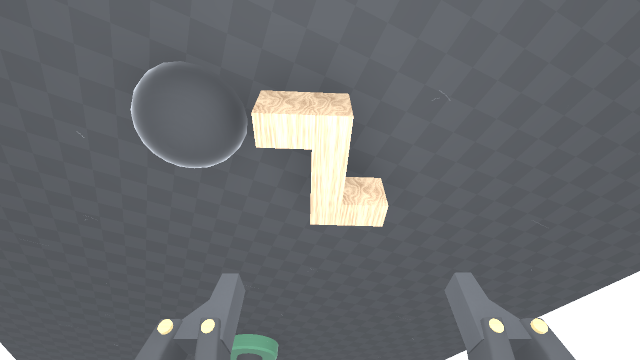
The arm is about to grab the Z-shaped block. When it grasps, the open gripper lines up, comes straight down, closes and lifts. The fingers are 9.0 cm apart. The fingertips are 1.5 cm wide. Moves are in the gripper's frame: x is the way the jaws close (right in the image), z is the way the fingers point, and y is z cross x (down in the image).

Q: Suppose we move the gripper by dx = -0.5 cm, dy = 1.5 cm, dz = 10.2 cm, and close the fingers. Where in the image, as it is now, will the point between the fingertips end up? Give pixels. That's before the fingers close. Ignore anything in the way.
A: (327, 167)

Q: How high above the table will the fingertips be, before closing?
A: 0.8 cm

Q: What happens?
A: It's held firmly, and lifts cleanly.
